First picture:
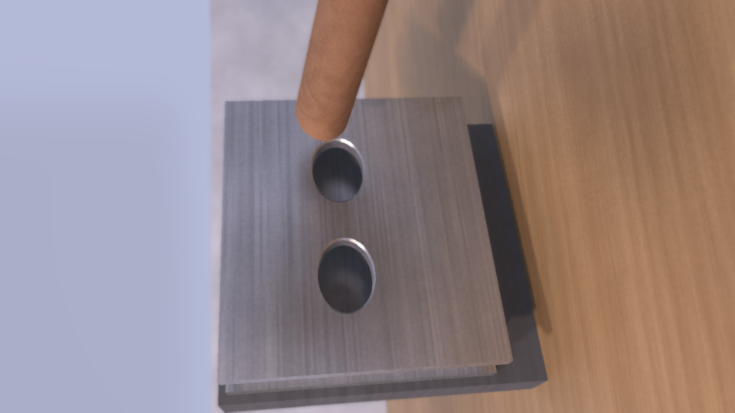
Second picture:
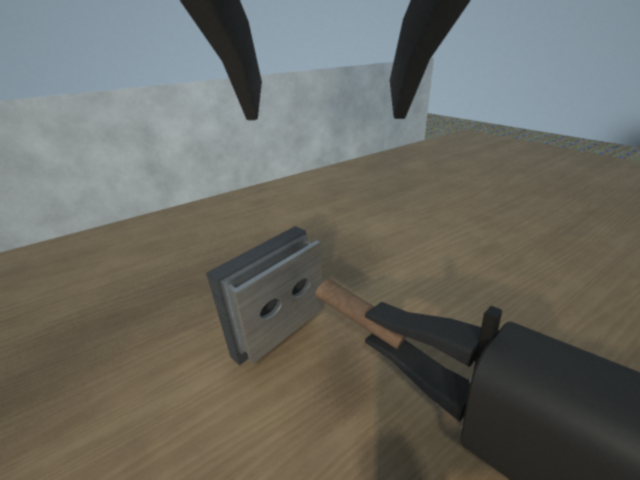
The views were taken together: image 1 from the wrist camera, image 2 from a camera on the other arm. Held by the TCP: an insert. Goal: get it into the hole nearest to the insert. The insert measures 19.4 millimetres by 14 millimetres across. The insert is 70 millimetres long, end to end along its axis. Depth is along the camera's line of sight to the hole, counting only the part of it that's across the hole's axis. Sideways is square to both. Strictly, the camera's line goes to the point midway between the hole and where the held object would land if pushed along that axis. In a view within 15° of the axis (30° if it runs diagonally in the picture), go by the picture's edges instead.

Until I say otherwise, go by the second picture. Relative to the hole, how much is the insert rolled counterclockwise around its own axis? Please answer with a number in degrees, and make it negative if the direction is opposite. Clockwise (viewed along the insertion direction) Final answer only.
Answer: -5
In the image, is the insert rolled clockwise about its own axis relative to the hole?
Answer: yes
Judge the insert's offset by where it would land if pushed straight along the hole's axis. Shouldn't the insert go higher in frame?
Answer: No
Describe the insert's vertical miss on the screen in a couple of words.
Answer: Too far up
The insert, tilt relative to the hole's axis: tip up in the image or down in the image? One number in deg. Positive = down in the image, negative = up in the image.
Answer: -2
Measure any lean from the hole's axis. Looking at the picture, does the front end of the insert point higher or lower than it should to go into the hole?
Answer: higher
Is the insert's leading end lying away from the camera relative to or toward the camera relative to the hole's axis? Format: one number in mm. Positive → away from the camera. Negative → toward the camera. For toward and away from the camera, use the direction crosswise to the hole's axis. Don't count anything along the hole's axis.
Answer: 2
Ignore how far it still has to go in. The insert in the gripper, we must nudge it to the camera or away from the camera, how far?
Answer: To the camera, 2 mm.
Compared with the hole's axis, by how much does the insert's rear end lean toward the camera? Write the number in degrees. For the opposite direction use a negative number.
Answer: -11
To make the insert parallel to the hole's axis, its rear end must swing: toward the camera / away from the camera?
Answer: toward
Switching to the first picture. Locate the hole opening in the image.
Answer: (337, 169)
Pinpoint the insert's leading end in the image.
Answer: (322, 111)
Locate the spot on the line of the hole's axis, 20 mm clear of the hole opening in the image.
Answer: (340, 128)
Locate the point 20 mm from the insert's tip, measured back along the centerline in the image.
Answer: (338, 54)
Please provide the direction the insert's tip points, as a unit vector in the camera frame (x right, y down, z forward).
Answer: [-0.25, 0.53, 0.81]
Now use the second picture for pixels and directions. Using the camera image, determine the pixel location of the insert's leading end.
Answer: (323, 287)
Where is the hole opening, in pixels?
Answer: (301, 287)
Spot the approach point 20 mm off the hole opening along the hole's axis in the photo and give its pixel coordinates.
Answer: (319, 298)
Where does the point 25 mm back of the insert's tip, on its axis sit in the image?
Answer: (349, 304)
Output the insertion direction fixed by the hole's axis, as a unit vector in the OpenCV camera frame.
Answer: [-0.73, -0.33, 0.60]
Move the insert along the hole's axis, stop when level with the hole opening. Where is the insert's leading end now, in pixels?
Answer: (307, 278)
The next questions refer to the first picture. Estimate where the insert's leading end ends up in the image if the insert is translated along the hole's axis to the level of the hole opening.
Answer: (321, 146)
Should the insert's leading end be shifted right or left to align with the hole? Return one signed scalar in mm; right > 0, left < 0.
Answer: 5
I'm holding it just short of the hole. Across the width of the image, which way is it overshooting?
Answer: To the left.
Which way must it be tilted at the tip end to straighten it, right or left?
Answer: right
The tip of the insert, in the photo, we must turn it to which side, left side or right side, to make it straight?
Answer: right
